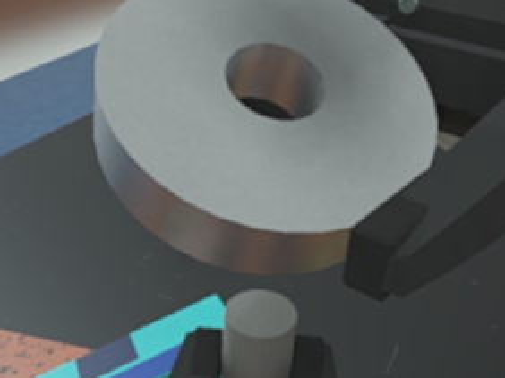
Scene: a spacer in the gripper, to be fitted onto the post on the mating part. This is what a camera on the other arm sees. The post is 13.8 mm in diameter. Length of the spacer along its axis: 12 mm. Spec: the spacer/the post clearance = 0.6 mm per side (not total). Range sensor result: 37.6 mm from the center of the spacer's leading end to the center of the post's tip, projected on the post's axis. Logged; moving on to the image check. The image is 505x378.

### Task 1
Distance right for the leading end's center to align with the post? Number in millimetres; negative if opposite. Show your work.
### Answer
Leading end at (257, 132), post at (260, 312)
Gap along the axis ≈ 37.6 mm
Pushed straight on, it lands at (244, 318)
Its miss has a component of 16.3 px left
Scale that way ≈ 5.33 px/mm
Offset = 16.3 / 5.33 = 3.1 mm
Final answer: 3.1

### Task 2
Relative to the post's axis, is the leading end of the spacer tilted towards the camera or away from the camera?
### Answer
away

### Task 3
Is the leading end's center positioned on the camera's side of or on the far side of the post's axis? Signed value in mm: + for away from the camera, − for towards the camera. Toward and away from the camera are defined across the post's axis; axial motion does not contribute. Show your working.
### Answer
Leading end at (257, 132), post at (260, 312)
Gap along the axis ≈ 37.6 mm
Pushed straight on, it lands at (244, 318)
Its miss has a component of 6.9 px towards the camera
Scale that way ≈ 3.49 px/mm
Offset = 6.9 / 3.49 = 2.0 mm
Final answer: -2.0

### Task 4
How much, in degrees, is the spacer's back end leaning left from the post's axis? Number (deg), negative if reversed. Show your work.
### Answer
Leading end at (257, 132)
10 mm back along its center line: (272, 90)
If it were straight, that would be at (261, 71)
The difference has a component of 12.3 px right
At about 6.72 px/mm, that's 12.3 / 6.72 = 1.8 mm
Its back end leans asin(1.8 / 10) = 10° that way, so its leading end points left
Final answer: -10
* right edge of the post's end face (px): (297, 315)
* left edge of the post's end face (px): (224, 310)
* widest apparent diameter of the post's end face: 73 px
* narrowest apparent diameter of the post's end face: 47 px
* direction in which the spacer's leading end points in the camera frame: [-0.25, 0.56, 0.79]
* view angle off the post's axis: 51°
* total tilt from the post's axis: 29°
